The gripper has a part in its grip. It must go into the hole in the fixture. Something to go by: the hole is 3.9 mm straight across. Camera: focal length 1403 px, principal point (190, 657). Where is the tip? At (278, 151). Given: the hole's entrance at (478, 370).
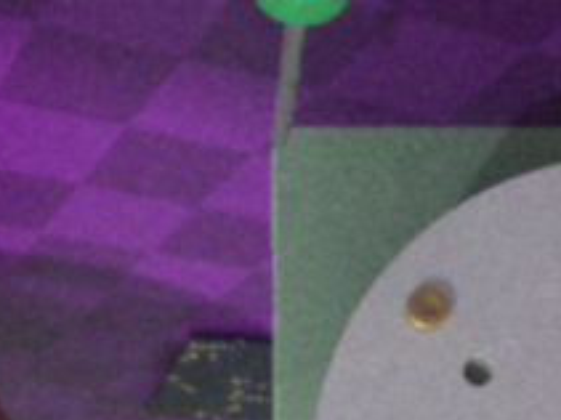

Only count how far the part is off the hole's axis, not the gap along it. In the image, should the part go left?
No

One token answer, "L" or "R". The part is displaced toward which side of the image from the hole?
L

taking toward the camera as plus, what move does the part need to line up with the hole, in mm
+15.8 mm

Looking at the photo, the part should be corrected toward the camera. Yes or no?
Yes

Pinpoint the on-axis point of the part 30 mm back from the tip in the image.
(296, 17)

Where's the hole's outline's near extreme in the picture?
(474, 384)

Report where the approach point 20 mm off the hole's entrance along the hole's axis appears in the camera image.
(513, 316)

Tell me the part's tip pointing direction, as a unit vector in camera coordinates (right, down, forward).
[0.00, 0.11, 0.99]

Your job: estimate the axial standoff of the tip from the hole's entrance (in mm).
8.4 mm

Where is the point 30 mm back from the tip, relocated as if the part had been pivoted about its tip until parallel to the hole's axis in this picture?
(296, 17)

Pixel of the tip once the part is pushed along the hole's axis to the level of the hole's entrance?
(274, 181)

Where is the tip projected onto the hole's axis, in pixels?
(492, 349)
